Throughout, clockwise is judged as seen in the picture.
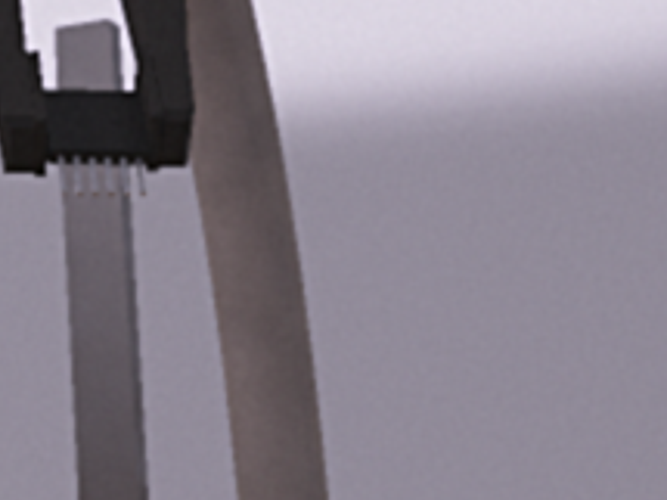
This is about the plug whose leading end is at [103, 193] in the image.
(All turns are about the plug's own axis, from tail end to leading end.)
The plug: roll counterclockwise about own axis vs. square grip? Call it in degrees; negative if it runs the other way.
-5.1
